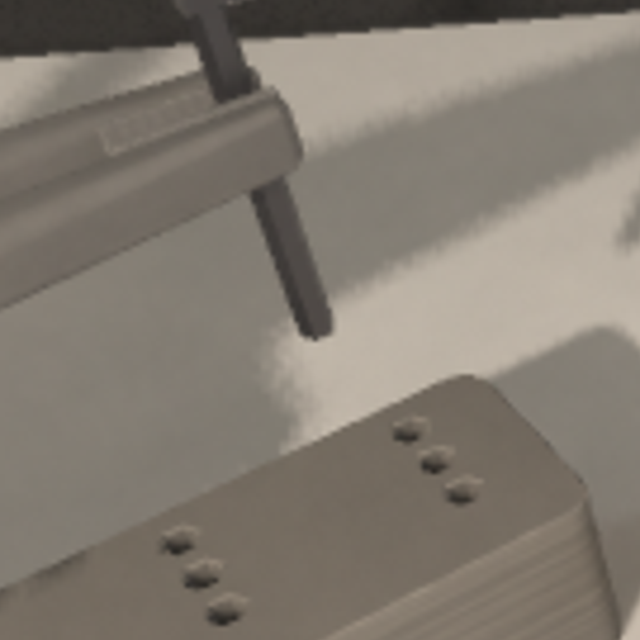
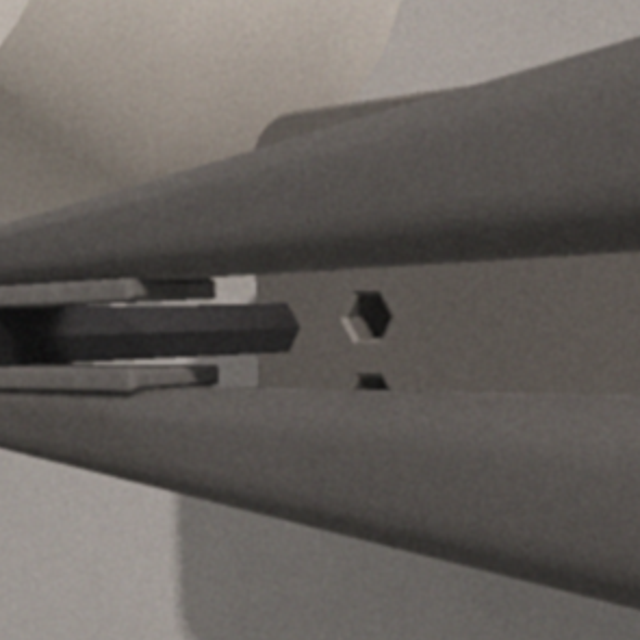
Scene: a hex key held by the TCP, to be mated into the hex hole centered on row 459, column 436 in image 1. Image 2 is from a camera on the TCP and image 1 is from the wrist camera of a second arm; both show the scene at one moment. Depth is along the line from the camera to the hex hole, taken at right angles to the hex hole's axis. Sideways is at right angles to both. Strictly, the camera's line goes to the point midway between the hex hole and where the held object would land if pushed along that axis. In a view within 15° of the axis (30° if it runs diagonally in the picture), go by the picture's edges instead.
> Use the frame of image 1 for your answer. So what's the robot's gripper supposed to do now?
Shift the hex key 10.2 mm to the right and 2.1 mm further from the camera. Then slide it straight in.

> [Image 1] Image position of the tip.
(318, 330)

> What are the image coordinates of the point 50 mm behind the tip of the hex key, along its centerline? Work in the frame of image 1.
(207, 16)

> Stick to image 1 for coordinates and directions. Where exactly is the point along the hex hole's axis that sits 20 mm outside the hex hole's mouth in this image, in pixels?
(403, 364)

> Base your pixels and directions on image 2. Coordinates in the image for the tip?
(278, 327)

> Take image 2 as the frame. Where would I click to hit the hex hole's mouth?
(366, 317)

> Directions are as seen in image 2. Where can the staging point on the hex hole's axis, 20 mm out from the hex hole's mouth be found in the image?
(264, 322)

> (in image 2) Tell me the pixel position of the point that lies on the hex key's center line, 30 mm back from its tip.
(59, 335)

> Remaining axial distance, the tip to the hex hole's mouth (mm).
31.8 mm

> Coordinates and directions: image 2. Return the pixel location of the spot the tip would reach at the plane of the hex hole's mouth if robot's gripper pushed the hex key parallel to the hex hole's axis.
(447, 318)

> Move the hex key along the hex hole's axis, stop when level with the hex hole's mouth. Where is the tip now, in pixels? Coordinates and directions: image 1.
(378, 486)
